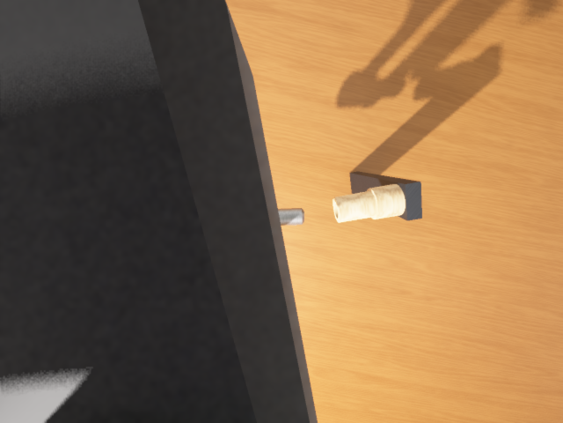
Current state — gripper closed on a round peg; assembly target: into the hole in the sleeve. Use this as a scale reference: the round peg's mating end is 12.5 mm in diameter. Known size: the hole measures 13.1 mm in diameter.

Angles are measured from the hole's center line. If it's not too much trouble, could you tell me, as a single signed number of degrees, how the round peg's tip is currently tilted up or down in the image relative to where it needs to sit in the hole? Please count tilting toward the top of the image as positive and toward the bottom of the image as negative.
-7°
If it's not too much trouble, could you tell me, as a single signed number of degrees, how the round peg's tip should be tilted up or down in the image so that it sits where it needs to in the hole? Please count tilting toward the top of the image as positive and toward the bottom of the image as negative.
+7°
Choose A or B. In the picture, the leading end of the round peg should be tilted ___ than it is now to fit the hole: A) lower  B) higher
B
